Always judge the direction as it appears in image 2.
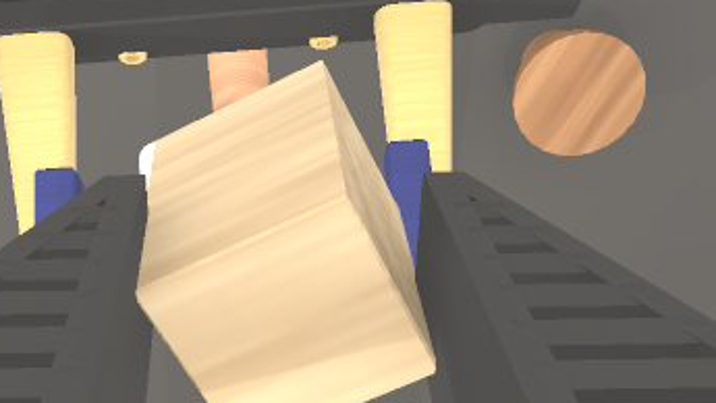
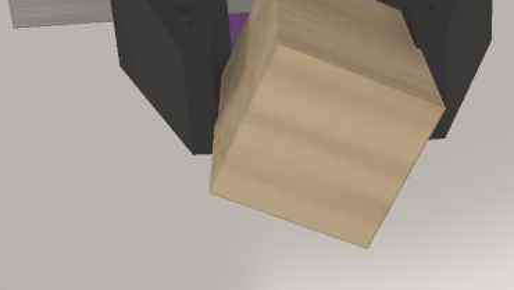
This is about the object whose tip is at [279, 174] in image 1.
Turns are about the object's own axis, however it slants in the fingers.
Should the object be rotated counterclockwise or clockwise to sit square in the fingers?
Counterclockwise

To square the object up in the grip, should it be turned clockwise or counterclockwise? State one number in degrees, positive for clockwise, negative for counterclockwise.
-27
